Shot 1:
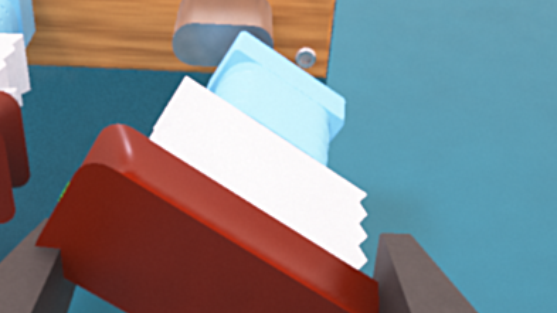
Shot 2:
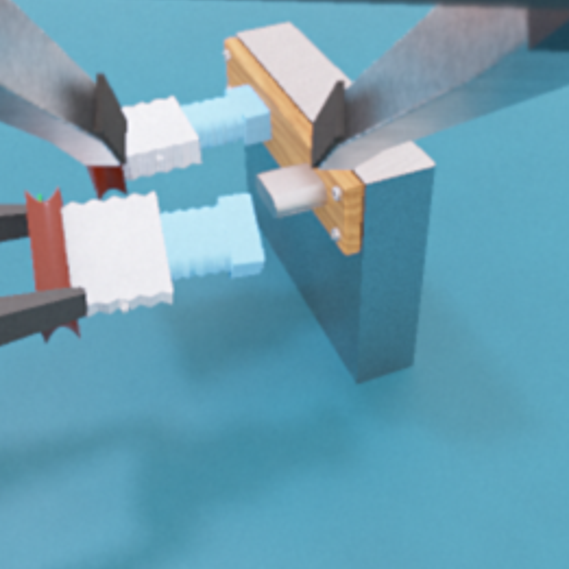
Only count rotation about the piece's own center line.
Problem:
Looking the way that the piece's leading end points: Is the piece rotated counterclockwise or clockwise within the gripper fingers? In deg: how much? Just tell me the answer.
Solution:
Clockwise, 30 degrees
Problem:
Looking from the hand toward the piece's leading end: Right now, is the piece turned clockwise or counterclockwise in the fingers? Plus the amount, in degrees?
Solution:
Clockwise, 30 degrees
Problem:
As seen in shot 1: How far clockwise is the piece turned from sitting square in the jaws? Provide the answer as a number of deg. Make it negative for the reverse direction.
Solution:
30
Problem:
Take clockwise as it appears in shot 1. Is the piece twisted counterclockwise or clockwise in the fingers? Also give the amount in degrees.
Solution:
Clockwise, 30 degrees
